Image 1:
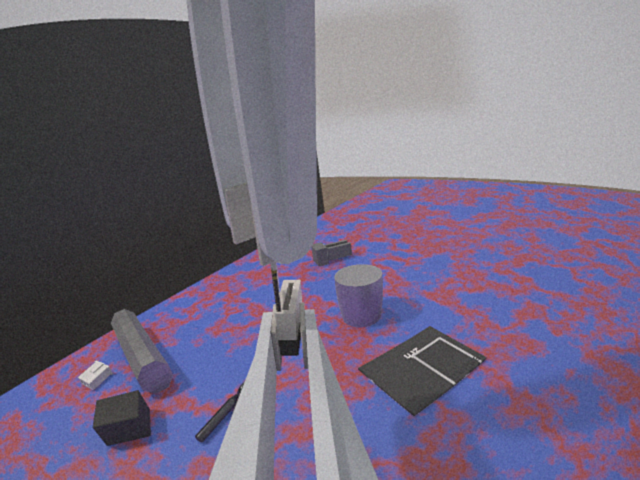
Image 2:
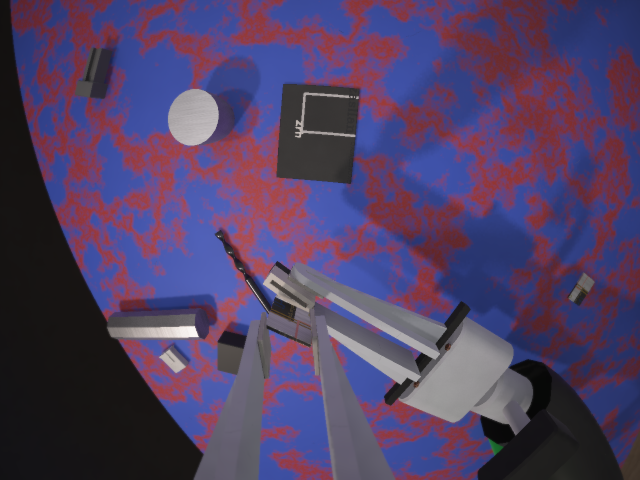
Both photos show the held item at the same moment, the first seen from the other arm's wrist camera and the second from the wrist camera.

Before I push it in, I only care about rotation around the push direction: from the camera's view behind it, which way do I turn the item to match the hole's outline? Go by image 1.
Clockwise
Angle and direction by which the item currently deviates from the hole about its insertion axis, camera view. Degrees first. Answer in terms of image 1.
10.8° counterclockwise
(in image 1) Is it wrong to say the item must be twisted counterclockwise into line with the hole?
Yes
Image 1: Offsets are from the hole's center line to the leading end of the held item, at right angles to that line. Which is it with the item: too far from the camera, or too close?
Too close to the camera, 5.8 mm.
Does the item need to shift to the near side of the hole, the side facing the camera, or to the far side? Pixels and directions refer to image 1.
far
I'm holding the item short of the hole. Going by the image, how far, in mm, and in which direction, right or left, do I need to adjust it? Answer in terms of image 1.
4.7 mm, right
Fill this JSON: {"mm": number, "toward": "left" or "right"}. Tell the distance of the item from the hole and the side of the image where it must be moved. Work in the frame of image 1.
{"mm": 4.7, "toward": "right"}
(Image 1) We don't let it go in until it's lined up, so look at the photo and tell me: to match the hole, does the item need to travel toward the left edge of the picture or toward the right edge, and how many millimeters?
Toward the right edge, 4.7 mm
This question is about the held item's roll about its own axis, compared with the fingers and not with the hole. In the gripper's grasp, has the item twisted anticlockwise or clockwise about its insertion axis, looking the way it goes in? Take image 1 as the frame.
Clockwise
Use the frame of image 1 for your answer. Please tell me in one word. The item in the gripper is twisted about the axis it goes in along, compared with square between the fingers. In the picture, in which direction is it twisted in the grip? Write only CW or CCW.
CW
